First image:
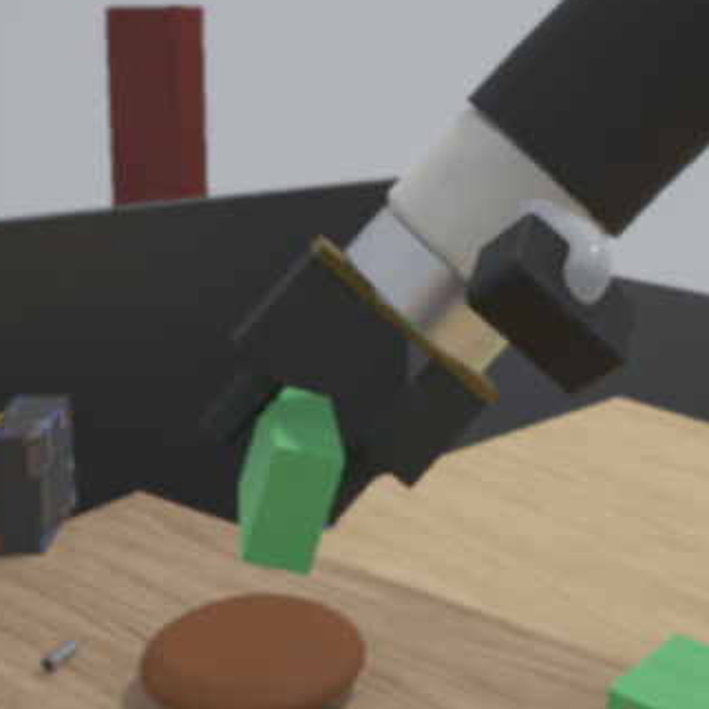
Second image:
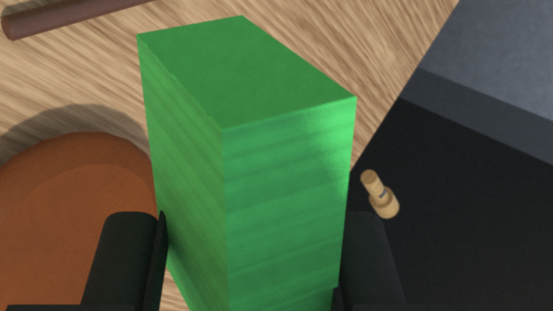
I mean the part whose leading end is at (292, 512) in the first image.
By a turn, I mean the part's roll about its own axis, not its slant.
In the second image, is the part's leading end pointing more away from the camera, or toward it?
toward

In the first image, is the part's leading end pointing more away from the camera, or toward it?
toward

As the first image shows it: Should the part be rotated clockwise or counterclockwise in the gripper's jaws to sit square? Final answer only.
clockwise
